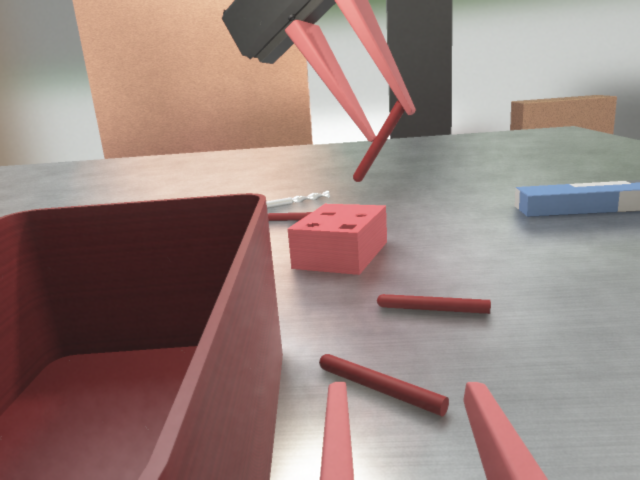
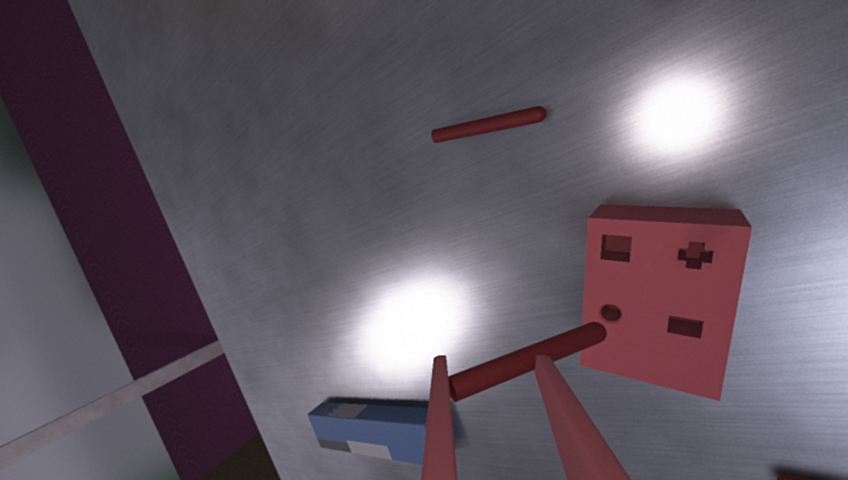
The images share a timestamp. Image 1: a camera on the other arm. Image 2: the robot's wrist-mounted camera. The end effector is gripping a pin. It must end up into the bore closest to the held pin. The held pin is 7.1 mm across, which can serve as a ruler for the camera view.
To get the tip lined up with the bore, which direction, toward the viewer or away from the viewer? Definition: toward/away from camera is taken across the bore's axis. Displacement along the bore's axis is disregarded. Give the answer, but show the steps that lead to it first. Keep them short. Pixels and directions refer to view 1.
View 1: tip at (355,181), bore at (360,215)
View 2: tip at (602,329), bore at (610,313)
Let g be the gap along the axis, d the offset away from view 1's camera, and s the offset to the right in view 1
s ≈ -2.4 mm
In view 1 it looks 22.3 mm out along the axis: 0.96 g + 0.27 d = 22.3
In view 2 it looks 5.8 mm out along the axis: 0.45 g + 0.77 d + 0.46 s = 5.8
Solving: g = 24.8 mm, d = -5.5 mm
Final answer: Away
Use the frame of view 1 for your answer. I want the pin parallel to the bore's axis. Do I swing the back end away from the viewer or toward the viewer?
Away
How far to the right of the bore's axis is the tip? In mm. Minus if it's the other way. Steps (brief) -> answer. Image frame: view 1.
Tip at (355,181), bore at (360,215)
Gap along the axis ≈ 24.7 mm
Pushed straight in, it lands at (357,217)
Its miss has a component of 3.6 px to the left
Scale that way ≈ 1.49 px/mm
Offset = 3.6 / 1.49 = 2.4 mm
Final answer: -2.4
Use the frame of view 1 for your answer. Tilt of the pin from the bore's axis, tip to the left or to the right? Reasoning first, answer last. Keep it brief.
Tip at (355,181)
50 mm back along its center line: (395,114)
If it were straight, that would be at (351,102)
The difference has a component of 43.5 px to the right
At about 1.63 px/mm, that's 43.5 / 1.63 = 26.7 mm
Its back end leans asin(26.7 / 50) = 32° that way, so its tip points to the left
Final answer: Left
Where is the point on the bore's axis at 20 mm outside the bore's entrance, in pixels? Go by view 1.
(359,186)
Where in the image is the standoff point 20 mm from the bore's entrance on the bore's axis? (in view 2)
(602,338)
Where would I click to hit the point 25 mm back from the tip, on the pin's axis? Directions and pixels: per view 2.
(543,353)
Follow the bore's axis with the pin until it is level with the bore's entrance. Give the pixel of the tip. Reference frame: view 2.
(613,300)
